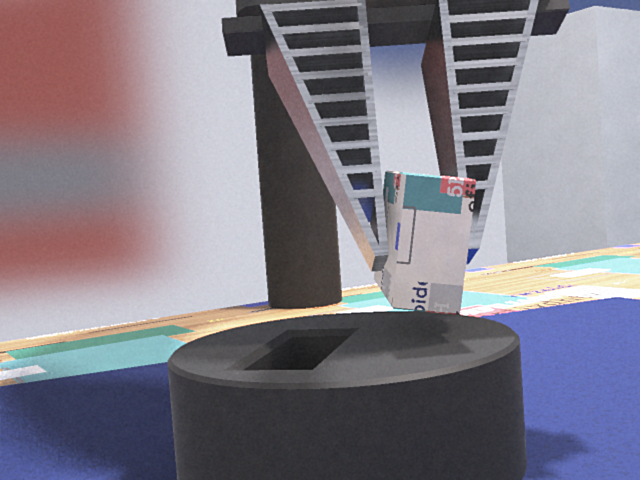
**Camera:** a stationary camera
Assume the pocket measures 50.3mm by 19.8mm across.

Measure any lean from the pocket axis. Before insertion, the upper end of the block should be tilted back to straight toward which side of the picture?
Left

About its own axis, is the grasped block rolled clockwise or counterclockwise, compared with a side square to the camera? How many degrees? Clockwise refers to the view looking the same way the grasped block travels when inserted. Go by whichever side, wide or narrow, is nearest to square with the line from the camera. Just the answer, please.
counterclockwise, 10°

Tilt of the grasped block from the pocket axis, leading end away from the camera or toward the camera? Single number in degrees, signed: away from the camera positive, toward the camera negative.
2

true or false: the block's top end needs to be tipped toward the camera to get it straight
false

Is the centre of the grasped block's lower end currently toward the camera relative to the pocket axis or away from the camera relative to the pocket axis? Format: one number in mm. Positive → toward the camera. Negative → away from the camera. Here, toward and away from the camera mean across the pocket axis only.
-17.9

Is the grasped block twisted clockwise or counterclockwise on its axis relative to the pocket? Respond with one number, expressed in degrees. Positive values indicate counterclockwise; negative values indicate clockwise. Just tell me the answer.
17

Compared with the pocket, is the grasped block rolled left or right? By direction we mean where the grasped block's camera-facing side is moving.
right

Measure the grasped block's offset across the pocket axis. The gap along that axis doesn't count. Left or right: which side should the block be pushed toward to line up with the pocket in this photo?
left

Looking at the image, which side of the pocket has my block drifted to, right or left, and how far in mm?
Right, 34.5 mm

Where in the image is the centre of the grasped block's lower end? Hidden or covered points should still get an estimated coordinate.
(412, 295)

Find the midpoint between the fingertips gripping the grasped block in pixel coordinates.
(423, 260)

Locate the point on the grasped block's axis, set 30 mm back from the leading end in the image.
(423, 198)

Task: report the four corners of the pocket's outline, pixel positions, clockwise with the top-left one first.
(233, 368), (291, 330), (351, 329), (307, 367)

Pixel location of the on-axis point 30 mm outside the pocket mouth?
(290, 242)

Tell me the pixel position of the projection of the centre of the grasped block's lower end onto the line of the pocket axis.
(296, 312)

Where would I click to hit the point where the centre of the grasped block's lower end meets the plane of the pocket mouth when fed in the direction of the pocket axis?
(414, 327)
